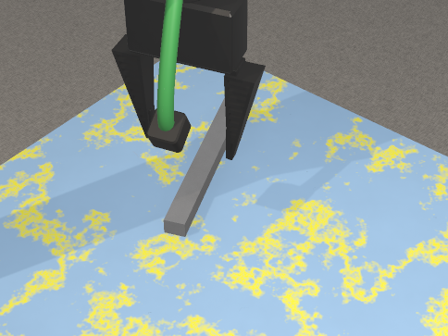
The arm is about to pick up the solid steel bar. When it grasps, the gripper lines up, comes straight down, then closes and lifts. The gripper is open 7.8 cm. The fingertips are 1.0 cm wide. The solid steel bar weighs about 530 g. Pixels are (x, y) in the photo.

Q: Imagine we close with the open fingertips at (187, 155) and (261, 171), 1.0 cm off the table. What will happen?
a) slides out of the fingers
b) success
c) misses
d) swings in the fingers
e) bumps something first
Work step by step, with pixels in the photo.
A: Way in: clear.
The fingers overlap it by 0.7 cm from their tips.
Width at the pads: 2.0 cm
Once gripped, the pads press on it head-on.
Weight: about 530 g
Center of mass: (206, 160), 0.0 cm horizontally from the middle of where it's gripped
The pads can hold that.
Answer: b
